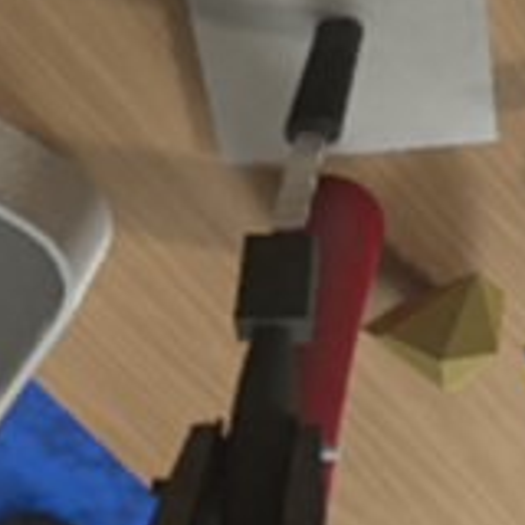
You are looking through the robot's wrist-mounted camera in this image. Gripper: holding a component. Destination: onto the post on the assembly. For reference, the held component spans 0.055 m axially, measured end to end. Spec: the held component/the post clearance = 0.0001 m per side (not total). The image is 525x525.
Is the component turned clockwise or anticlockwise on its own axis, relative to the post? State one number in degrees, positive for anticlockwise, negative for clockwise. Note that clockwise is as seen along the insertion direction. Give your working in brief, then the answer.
Across its leading end, its midline runs from x=246, y=244 to x=317, y=244
Matched to the post, that would run from x=246, y=247 to x=316, y=242
So it's rolled about 7° clockwise
=> -7
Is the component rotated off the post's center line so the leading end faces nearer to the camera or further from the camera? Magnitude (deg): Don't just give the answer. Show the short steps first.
If it were straight, the component would be seen about 33° from end-on
It's seen about 52° from end-on
Its back end leans 52 - 33 = 19° further from the camera, so its leading end points nearer to the camera
=> nearer, 19 deg
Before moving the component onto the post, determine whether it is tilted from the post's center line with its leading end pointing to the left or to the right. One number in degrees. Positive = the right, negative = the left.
-7
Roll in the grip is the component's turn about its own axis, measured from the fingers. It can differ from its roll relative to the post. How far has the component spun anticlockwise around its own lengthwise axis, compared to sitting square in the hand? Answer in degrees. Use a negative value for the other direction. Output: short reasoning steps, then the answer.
Across its leading end, its midline runs from x=246, y=244 to x=317, y=244
Square in the fingers, that would run from x=246, y=244 to x=317, y=244
So it's rolled about 0°
=> 0
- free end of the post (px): x=287, y=225
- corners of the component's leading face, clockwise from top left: x=243, y=231, x=315, y=231, x=318, y=257, x=248, y=257
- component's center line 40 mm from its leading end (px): x=257, y=474
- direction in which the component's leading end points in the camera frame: [0.01, -0.75, 0.66]
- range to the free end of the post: 18.4 cm
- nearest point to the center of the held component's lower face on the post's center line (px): x=281, y=245
